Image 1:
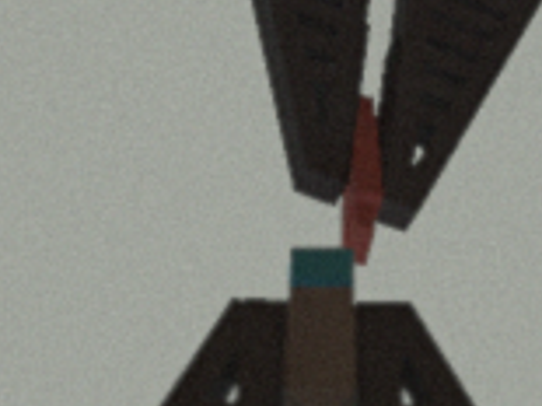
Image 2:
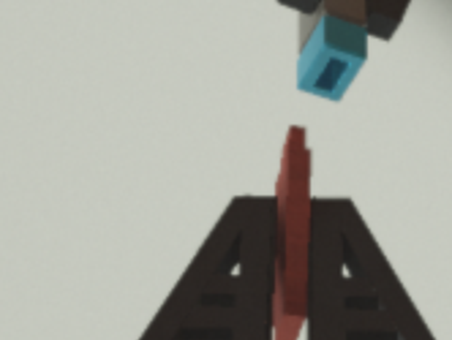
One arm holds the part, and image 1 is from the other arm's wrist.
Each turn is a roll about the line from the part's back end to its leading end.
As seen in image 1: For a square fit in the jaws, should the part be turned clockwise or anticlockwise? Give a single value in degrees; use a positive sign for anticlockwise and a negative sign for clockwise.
-11

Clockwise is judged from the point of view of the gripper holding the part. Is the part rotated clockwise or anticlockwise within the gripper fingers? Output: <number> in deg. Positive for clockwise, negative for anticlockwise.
11

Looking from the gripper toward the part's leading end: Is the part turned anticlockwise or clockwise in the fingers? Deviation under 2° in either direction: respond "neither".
Clockwise

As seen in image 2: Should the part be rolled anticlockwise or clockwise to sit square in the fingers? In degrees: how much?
Anticlockwise, 11°
